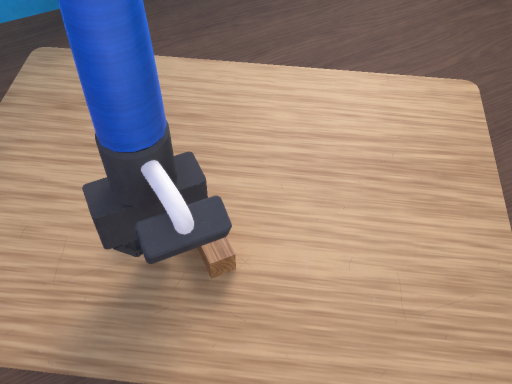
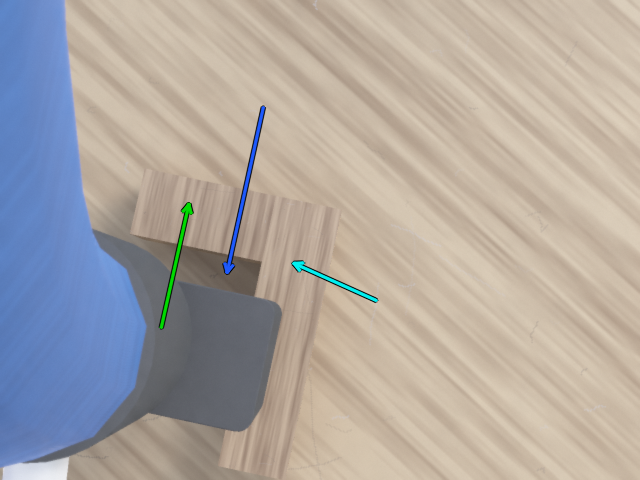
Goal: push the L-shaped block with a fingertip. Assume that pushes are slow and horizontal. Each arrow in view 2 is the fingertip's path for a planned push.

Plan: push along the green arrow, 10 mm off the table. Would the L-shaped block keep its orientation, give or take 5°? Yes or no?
No
